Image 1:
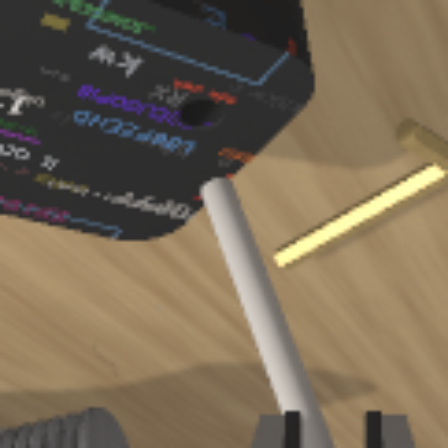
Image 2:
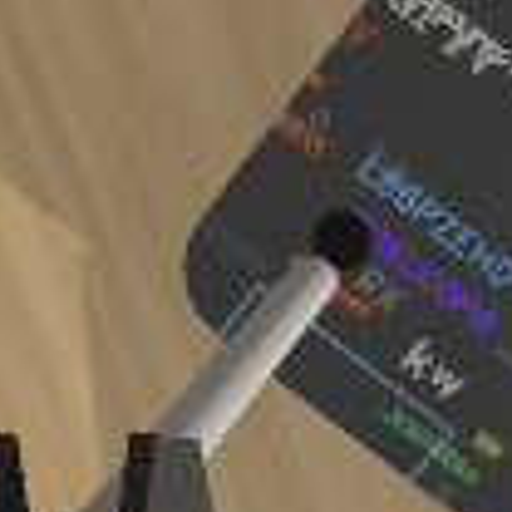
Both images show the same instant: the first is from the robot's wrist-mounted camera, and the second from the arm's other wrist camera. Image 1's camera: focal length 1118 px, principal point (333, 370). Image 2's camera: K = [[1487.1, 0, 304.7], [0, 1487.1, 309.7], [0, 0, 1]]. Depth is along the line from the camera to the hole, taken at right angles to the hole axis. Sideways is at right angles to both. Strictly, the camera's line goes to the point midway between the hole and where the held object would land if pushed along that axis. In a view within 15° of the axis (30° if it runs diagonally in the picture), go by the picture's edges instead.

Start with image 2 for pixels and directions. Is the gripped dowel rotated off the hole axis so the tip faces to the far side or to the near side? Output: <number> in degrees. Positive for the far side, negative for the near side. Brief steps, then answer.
Tip at (314, 278)
20 mm back along its center line: (234, 376)
If it were straight, that would be at (279, 356)
The difference has a component of 38.8 px to the far side
At about 11.35 px/mm, that's 38.8 / 11.35 = 3.4 mm
Its tail end leans asin(3.4 / 20) = 10° that way, so its tip points to the near side
Final answer: -10
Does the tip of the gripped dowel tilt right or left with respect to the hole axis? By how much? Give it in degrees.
Right, 8 degrees
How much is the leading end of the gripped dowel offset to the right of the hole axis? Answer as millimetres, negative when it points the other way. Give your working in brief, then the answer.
Tip at (314, 278), hole at (340, 240)
Gap along the axis ≈ 12.5 mm
Pushed straight in, it lands at (331, 238)
Its miss has a component of 9.0 px left
Scale that way ≈ 9.96 px/mm
Offset = 9.0 / 9.96 = 0.9 mm
Final answer: -0.9
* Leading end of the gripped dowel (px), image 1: (217, 189)
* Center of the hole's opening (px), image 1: (201, 114)
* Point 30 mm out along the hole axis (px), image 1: (223, 302)
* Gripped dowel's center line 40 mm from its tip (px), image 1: (311, 436)
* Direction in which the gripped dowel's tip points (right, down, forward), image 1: [-0.33, -0.82, 0.47]
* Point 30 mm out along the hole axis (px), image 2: (296, 346)
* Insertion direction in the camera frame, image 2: [0.14, -0.33, 0.93]
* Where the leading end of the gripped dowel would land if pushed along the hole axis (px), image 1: (208, 114)
